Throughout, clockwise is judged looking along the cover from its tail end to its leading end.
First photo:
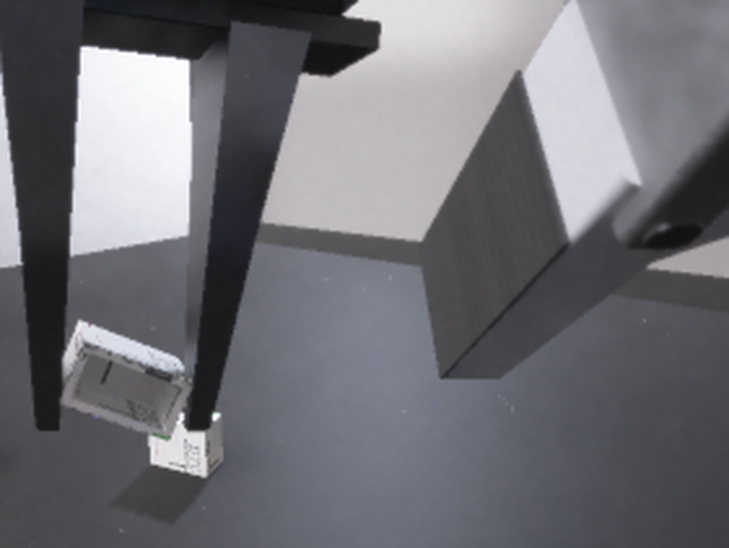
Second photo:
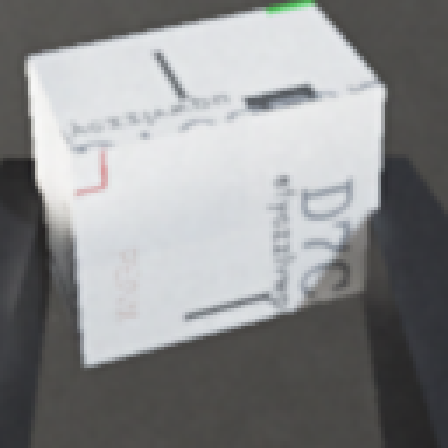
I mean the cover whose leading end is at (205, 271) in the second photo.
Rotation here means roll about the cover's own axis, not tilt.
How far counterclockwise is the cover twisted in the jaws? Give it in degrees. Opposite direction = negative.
+19

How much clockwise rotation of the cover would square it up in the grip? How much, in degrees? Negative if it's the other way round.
+19
